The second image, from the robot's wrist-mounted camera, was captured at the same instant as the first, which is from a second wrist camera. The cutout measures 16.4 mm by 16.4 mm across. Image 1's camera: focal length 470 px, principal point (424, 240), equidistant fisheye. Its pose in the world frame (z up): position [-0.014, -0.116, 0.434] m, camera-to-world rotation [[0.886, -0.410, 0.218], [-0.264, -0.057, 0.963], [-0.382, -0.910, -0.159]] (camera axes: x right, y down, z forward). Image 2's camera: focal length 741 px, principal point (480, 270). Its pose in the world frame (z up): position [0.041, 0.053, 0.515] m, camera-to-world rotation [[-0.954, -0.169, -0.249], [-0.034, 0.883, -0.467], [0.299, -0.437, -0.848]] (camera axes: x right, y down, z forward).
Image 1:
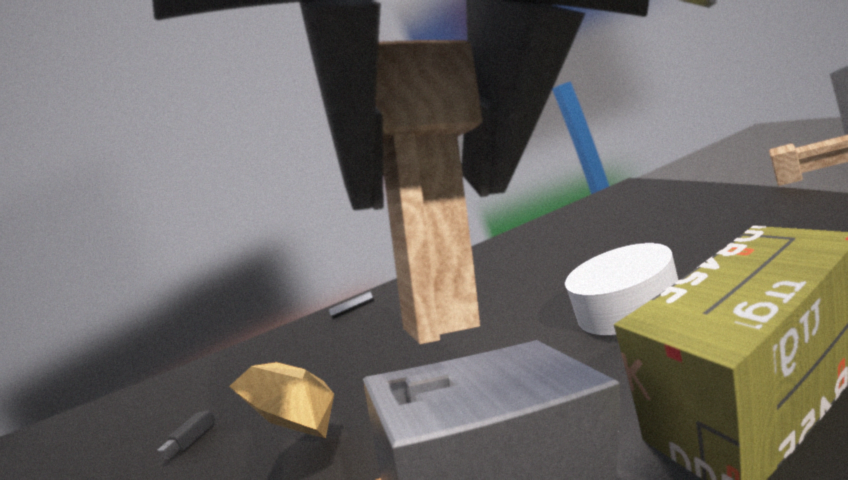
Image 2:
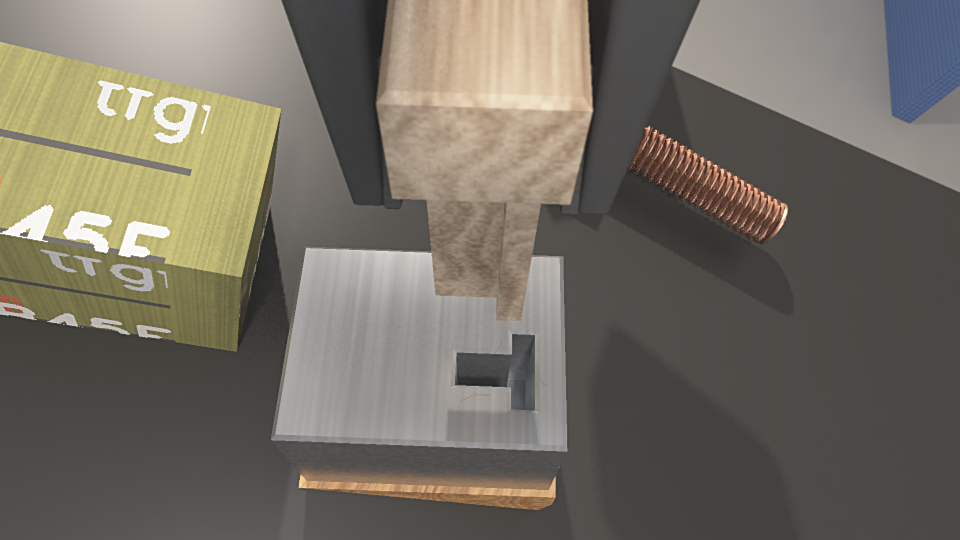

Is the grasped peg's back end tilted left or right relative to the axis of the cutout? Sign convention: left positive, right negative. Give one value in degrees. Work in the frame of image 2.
0

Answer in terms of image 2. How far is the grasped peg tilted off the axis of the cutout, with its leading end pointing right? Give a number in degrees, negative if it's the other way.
0
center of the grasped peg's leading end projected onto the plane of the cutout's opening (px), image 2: (477, 319)
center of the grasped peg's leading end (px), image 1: (443, 329)
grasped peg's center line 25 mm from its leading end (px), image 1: (430, 225)
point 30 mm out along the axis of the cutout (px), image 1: (410, 277)
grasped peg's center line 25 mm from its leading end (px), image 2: (481, 212)

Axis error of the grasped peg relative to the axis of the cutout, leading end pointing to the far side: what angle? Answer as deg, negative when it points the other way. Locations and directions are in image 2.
1

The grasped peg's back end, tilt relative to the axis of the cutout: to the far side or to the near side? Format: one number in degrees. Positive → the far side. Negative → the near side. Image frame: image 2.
-1
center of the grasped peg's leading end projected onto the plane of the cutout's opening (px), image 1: (451, 397)

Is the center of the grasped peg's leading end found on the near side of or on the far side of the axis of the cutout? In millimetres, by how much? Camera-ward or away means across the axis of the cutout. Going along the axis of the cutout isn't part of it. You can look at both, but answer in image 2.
far side, 11 mm

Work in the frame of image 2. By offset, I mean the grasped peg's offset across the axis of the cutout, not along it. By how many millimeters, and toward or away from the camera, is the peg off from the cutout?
11 mm away from the camera.

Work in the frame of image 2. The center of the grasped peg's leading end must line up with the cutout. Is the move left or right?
right

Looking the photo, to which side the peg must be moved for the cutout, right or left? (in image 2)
Right
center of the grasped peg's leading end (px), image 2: (478, 280)
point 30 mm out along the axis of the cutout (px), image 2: (501, 306)
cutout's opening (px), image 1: (423, 385)
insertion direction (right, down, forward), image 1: [0.12, 0.99, 0.09]
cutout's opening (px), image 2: (495, 368)

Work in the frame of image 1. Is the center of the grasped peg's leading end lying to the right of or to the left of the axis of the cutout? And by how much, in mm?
right, 7 mm

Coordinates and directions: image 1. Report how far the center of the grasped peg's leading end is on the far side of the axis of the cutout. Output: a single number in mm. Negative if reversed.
-10

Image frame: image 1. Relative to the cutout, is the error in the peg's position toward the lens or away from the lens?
Toward the lens
